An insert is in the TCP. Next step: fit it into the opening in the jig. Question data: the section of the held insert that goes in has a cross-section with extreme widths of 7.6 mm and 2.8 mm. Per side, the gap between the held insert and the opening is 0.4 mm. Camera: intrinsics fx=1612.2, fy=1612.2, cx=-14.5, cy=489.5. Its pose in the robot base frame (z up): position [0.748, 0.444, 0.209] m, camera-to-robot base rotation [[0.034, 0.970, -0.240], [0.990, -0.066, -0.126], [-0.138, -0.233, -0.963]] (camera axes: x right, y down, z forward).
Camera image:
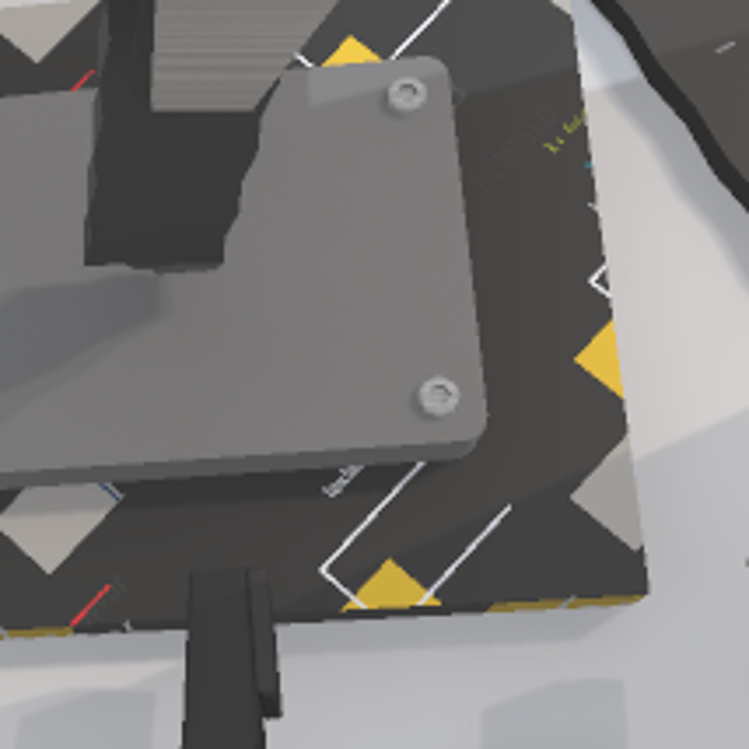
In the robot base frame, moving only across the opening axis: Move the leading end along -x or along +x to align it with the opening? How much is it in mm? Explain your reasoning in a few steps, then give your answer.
Move right ≈ 4.4 mm, along [-0.01, 1.00, 0.00]
Move to the far side ≈ 1.2 mm, along [-1.00, -0.01, 0.00]
x: 4.4 × -0.01 + 1.2 × -1.0 = -1.2 mm
So: 1.2 mm -x

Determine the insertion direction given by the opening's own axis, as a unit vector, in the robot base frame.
[0.00, 0.00, -1.00]

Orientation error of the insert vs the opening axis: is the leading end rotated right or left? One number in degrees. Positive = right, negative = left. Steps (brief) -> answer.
Leading end at (149, 262)
30 mm back along its center line: (169, 157)
If it were straight, that would be at (138, 157)
The difference has a component of 31.2 px right
At about 9.53 px/mm, that's 31.2 / 9.53 = 3.3 mm
Its upper end leans asin(3.3 / 30) = 6° that way, so its leading end points left
So: -6

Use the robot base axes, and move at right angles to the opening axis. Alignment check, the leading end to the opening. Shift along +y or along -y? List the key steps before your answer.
Move right ≈ 4.4 mm, along [-0.01, 1.00, 0.00]
Move to the far side ≈ 1.2 mm, along [-1.00, -0.01, 0.00]
y: 4.4 × 1.0 + 1.2 × -0.01 = 4.4 mm
So: +y

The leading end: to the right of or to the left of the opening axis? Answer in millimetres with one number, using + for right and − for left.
-4.4

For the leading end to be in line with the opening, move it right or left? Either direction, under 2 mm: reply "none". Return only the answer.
right

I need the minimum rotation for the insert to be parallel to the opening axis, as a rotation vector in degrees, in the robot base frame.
[6, 0, 0]

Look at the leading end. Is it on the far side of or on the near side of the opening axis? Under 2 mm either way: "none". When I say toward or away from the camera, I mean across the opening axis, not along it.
none

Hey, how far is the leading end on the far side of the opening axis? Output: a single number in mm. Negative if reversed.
-1.2

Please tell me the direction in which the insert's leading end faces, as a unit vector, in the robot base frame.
[-0.01, -0.11, -0.99]

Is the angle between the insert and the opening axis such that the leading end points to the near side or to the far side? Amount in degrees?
0 degrees

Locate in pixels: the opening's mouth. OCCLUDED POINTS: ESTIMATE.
(184, 257)

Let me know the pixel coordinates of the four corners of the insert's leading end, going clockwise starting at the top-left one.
(131, 256), (167, 256), (167, 268), (131, 268)

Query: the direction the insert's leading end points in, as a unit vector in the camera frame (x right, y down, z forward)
[0.03, 0.23, 0.97]

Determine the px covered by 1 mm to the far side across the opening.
7.5

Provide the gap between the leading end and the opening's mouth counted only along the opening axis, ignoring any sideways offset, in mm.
2.7

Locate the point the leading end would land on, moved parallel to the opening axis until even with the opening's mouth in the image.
(150, 270)

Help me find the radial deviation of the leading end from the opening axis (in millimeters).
4.6
